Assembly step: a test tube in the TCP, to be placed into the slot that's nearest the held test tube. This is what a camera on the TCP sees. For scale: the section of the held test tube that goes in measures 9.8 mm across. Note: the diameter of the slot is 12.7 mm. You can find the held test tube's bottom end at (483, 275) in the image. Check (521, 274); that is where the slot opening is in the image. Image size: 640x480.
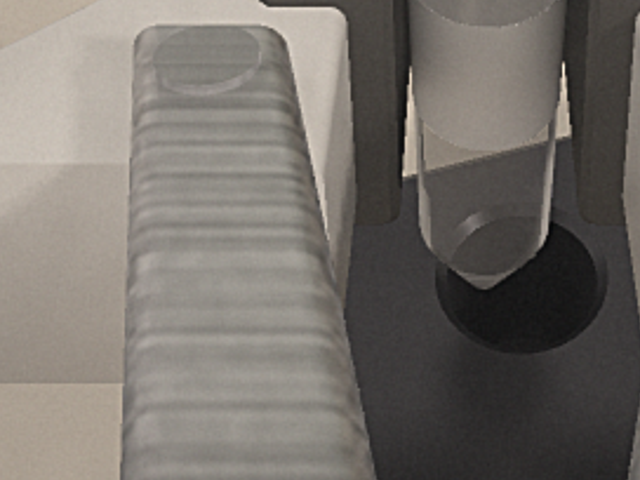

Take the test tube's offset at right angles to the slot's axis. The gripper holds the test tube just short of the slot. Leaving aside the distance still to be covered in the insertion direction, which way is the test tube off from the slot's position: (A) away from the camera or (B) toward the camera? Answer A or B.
B

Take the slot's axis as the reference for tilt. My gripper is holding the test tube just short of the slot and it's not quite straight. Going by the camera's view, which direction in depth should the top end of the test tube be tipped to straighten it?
Away from the camera

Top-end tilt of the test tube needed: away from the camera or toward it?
The top end needs tilting 2° away from the camera.

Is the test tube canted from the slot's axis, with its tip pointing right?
no
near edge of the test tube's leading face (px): (484, 289)
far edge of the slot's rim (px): (517, 210)
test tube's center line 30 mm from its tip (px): (486, 42)
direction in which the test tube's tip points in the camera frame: [0.00, 0.67, 0.74]
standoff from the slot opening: 3.6 mm
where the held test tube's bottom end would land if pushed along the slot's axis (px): (485, 298)
